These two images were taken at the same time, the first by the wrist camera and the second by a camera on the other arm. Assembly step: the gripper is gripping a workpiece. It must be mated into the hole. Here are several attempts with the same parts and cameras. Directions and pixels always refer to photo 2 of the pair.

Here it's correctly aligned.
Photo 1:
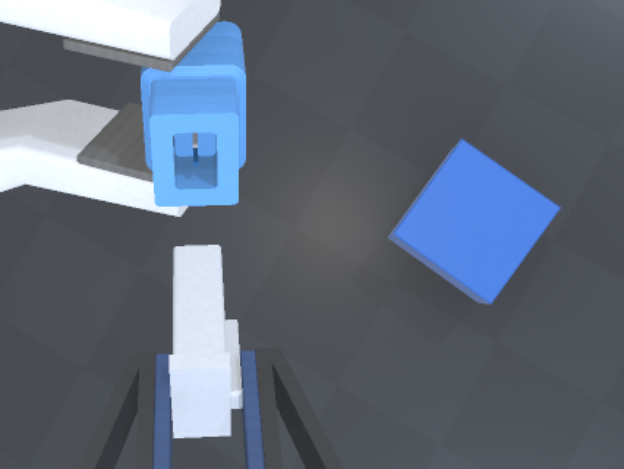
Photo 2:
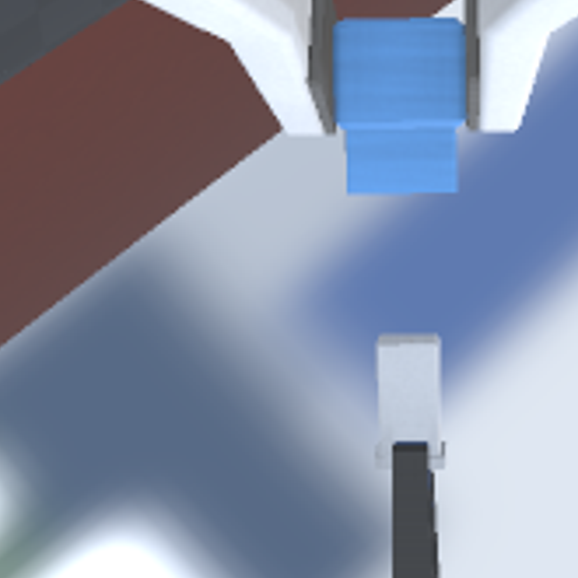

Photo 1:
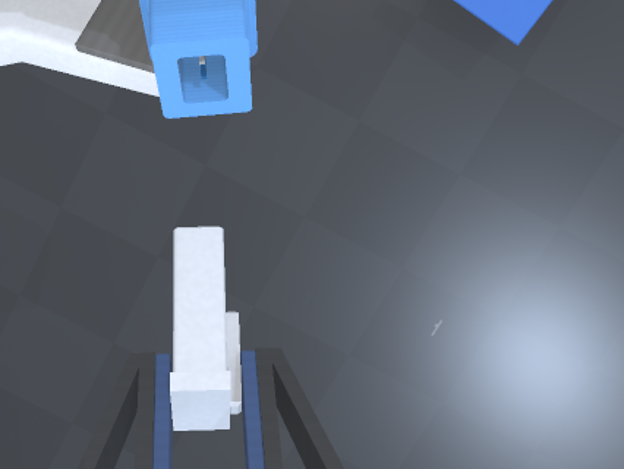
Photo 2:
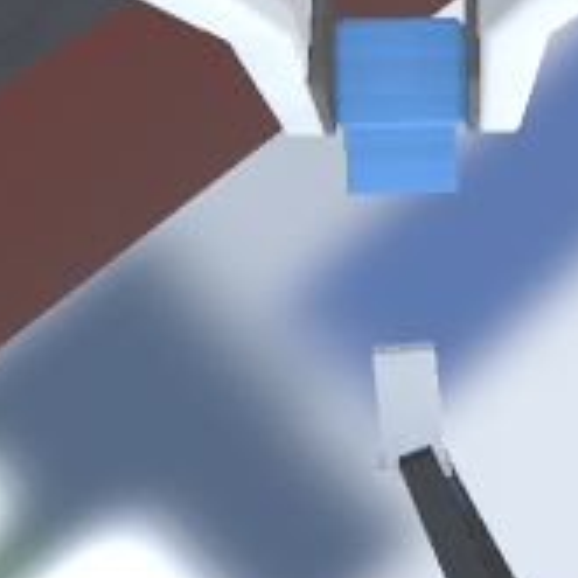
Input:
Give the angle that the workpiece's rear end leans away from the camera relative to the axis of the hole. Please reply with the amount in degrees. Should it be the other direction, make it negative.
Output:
-2
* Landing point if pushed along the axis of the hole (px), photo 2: (398, 190)

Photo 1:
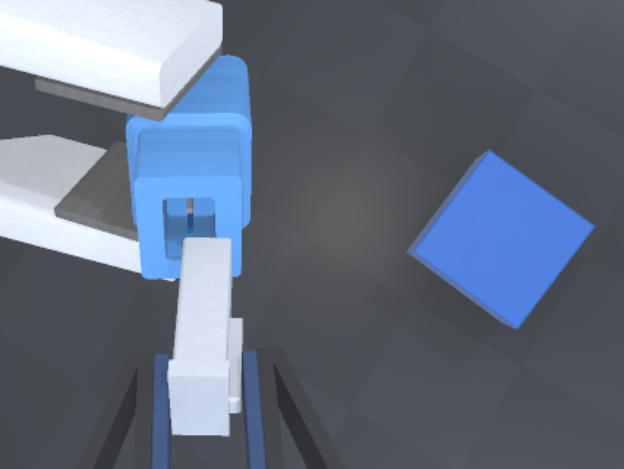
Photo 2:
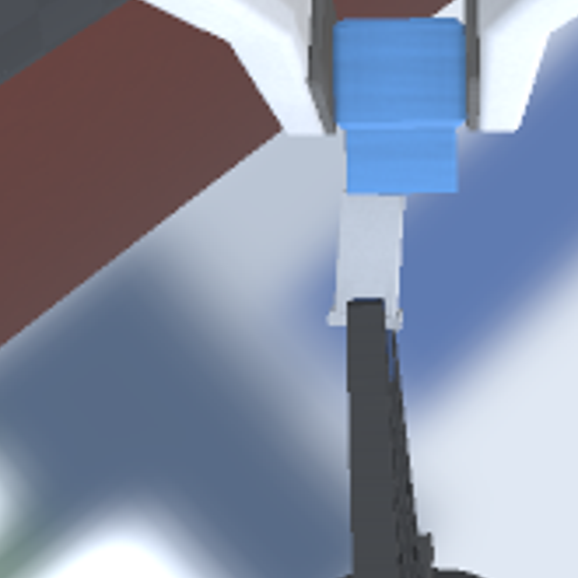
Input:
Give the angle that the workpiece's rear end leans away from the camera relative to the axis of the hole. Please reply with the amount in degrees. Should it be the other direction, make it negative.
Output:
-3
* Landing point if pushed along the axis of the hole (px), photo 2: (373, 187)

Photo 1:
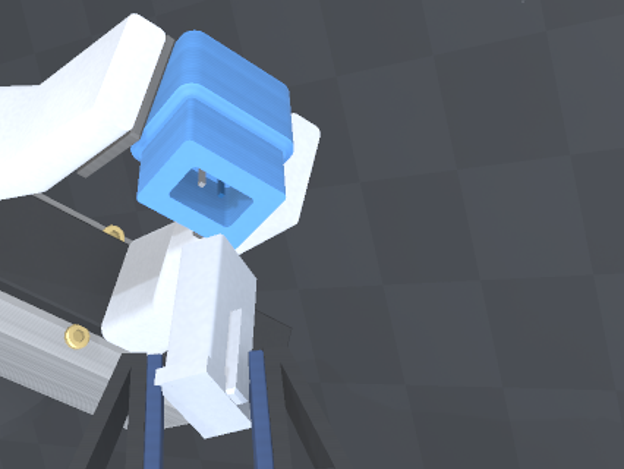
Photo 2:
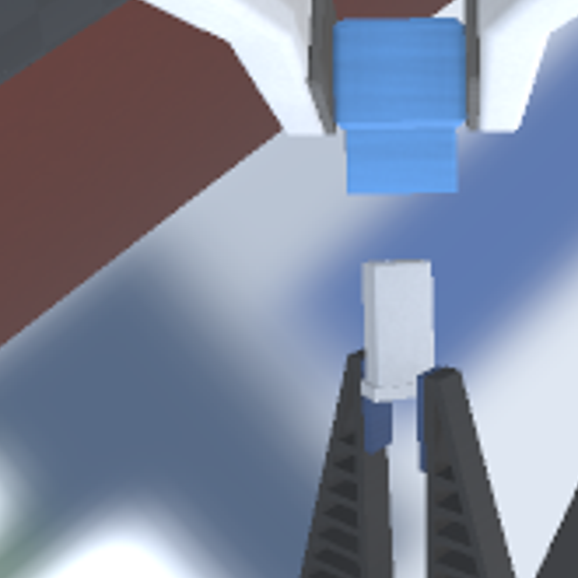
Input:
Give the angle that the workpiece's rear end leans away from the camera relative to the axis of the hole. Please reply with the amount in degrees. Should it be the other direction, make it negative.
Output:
-6
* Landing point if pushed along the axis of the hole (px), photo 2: (394, 188)
